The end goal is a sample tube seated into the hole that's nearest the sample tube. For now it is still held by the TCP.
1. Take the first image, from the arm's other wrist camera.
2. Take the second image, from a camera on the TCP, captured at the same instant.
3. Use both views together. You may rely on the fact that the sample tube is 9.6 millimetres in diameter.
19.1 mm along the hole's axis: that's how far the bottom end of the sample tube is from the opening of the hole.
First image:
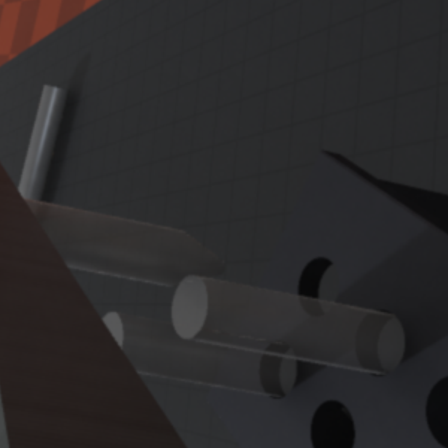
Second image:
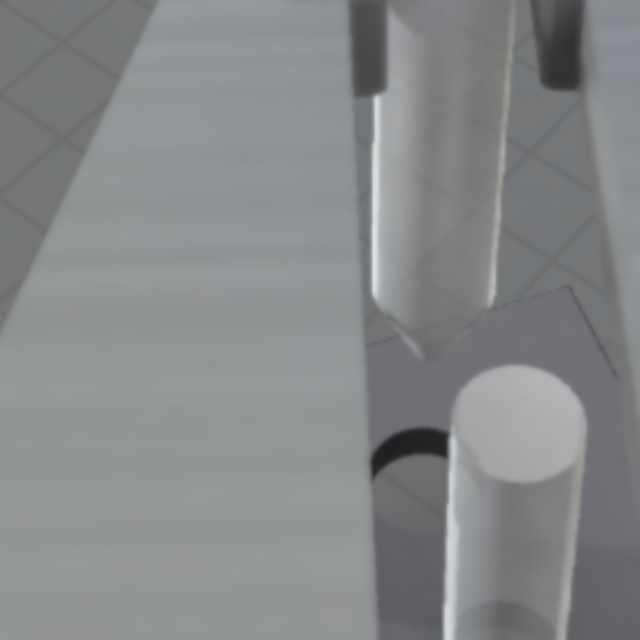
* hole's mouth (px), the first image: (317, 286)
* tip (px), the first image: (221, 267)
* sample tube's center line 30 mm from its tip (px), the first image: (58, 235)
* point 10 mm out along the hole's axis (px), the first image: (267, 276)
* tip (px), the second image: (430, 349)
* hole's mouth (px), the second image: (425, 479)
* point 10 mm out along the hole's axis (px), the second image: (426, 411)
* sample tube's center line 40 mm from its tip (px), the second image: (445, 9)
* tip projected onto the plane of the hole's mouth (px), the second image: (427, 482)
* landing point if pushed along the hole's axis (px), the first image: (319, 286)
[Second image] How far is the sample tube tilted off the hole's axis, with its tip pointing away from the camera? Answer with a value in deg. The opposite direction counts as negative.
+1
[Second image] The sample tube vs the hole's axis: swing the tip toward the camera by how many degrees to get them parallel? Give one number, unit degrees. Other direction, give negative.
+1
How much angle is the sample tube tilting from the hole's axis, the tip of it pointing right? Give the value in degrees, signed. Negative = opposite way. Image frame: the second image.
-1
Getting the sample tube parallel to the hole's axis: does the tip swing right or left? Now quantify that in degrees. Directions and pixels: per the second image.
right, 1°
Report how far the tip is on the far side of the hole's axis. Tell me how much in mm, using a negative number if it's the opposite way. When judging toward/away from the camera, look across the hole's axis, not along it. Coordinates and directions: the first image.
-0.3
